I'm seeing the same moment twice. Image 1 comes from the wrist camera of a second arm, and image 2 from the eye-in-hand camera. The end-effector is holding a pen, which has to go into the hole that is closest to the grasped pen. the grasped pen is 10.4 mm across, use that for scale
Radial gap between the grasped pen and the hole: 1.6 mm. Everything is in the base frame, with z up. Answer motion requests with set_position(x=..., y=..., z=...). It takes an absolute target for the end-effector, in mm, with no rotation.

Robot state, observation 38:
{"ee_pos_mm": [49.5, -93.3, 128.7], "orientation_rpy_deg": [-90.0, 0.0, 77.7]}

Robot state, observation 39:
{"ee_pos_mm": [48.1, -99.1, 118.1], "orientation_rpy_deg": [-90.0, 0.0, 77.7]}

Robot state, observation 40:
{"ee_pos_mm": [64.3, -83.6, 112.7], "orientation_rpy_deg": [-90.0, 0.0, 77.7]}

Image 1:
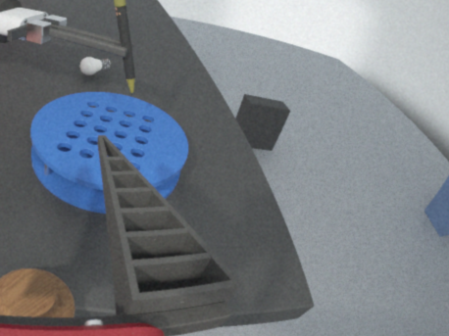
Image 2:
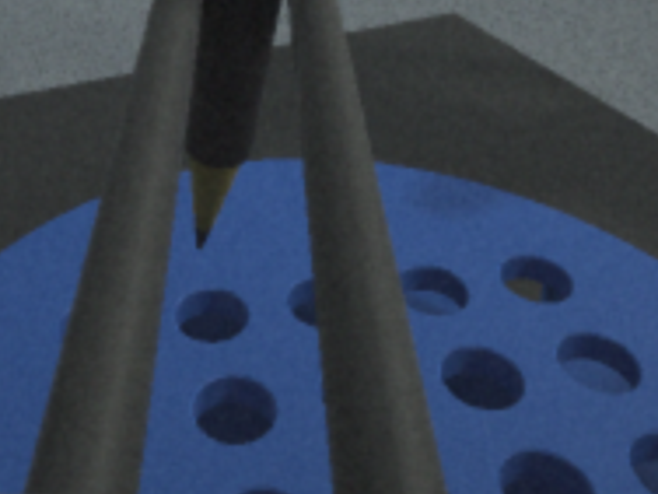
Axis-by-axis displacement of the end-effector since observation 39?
[16.2, 15.5, -5.4]
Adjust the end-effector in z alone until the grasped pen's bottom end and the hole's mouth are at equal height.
set_position(x=64.3, y=-83.6, z=83.2)
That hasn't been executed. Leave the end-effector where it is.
set_position(x=64.3, y=-83.6, z=112.7)
